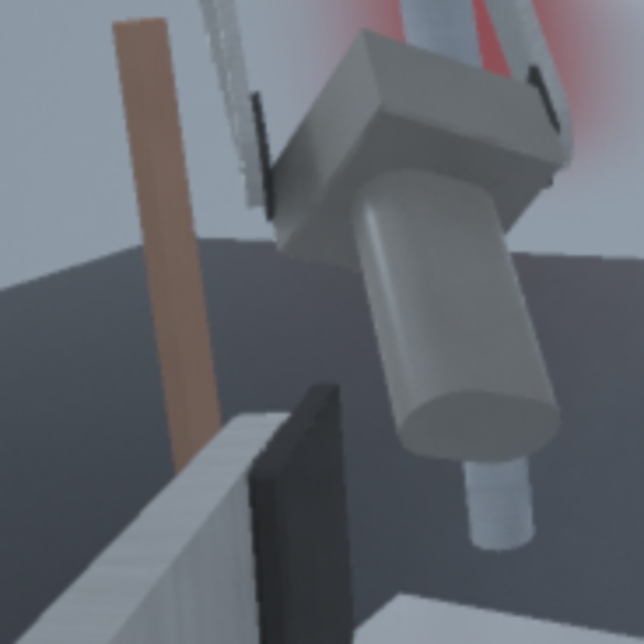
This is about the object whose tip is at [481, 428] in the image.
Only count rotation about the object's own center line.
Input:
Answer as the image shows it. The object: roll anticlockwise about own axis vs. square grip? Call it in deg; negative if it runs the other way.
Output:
-29
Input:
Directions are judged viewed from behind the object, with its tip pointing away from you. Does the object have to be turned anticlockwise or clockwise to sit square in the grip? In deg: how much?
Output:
29° clockwise
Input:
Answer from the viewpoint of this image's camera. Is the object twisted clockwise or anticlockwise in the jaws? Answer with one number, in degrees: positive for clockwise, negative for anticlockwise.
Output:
29
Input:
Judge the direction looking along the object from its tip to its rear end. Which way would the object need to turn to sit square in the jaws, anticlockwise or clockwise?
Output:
Anticlockwise
